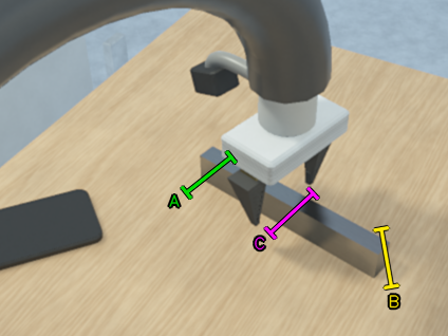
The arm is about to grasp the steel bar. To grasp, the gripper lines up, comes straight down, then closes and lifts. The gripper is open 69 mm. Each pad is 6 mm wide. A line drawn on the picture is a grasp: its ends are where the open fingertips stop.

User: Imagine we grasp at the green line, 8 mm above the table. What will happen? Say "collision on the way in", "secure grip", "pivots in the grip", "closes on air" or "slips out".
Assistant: pivots in the grip
